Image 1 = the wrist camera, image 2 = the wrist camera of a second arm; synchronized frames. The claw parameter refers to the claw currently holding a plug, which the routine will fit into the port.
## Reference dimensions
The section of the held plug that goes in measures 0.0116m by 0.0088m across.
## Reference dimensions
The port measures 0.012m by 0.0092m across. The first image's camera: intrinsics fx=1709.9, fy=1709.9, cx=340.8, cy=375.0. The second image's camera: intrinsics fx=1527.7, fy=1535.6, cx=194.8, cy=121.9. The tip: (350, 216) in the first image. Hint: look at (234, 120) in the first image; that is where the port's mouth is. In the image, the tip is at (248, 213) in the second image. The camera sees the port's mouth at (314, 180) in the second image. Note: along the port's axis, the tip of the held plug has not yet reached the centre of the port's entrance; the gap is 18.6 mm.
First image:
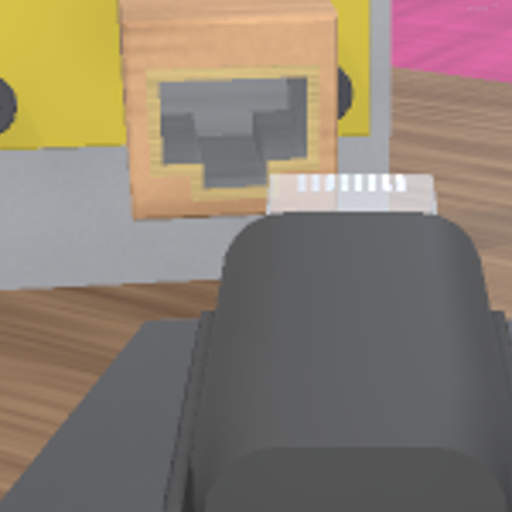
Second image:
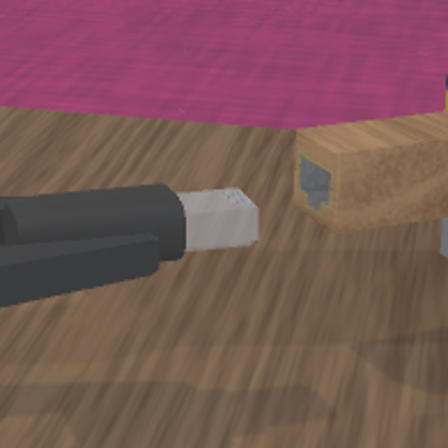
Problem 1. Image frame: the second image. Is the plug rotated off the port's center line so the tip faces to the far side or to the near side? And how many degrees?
7° to the near side

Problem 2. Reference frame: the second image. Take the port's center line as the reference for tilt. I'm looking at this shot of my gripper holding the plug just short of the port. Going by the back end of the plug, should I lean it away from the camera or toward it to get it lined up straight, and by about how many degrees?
Toward the camera, 7°

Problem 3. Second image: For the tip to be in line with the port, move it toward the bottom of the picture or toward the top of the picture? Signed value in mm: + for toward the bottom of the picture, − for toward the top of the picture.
-4.5

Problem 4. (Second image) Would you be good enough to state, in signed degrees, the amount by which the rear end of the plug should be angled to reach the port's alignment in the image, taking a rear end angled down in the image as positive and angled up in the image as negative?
+2°

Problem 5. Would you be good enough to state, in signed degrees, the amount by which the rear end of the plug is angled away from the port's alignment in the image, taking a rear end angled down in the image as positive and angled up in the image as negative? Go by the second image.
-2°

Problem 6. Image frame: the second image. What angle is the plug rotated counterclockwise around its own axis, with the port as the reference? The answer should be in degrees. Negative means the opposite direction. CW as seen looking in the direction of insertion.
0

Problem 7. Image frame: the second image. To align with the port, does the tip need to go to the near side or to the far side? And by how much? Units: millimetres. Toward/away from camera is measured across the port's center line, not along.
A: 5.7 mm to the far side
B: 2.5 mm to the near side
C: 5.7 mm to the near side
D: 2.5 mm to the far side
A

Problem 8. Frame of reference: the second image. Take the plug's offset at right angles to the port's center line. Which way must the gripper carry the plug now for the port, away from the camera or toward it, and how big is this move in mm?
Away from the camera, 5.7 mm.
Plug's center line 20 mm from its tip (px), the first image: (352, 326)
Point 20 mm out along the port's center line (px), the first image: (256, 199)
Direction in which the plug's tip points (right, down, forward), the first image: [0.00, -0.43, 0.90]
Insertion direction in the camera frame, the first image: [-0.13, -0.41, 0.90]
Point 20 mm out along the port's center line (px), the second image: (225, 192)
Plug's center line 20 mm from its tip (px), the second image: (148, 223)
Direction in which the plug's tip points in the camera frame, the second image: [0.95, -0.08, 0.30]
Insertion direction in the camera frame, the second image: [0.90, -0.10, 0.42]
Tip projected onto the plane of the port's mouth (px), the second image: (332, 201)
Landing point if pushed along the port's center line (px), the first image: (319, 142)
